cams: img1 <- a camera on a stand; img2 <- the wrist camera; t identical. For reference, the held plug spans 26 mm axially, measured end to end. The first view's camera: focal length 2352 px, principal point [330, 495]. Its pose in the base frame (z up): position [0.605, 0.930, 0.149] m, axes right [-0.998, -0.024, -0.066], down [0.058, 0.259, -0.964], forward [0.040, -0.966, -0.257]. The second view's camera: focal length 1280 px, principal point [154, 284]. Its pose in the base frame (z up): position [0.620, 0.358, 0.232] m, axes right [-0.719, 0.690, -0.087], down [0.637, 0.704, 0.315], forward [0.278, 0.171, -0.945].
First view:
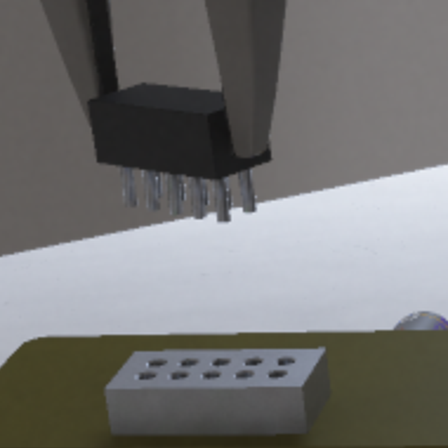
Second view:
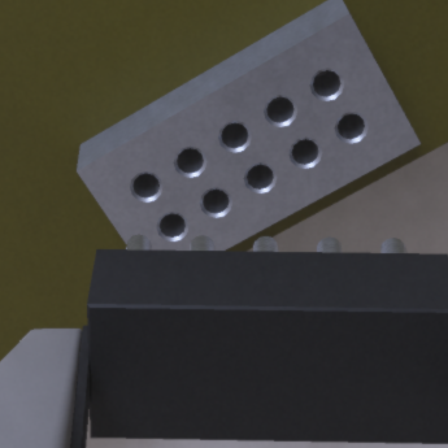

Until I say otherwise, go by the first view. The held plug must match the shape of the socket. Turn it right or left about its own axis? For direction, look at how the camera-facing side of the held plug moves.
Right
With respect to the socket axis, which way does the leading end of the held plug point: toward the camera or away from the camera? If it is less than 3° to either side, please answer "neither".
neither
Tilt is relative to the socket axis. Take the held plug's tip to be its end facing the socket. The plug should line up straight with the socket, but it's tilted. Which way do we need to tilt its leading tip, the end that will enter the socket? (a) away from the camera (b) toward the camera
a
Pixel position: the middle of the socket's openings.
[216, 368]
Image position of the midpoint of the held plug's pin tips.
[190, 208]
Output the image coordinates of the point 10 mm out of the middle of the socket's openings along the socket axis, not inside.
[210, 328]
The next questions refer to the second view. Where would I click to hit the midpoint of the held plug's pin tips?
[264, 276]
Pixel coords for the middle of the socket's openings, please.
[247, 157]
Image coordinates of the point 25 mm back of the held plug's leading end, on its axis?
[274, 373]
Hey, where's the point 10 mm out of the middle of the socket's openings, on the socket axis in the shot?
[252, 181]
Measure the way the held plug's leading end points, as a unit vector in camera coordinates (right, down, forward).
[0.03, -0.44, 0.90]
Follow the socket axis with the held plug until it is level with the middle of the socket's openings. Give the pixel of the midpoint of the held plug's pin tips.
[244, 163]
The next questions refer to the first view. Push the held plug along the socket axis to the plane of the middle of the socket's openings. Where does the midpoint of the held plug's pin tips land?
[212, 369]
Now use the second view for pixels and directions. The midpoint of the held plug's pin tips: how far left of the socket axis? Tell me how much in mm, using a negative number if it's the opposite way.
1
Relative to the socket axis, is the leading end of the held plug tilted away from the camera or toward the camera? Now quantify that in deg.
Away, 1°
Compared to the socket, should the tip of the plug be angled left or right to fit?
Left.
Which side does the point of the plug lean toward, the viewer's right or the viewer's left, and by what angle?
The viewer's right, 2°
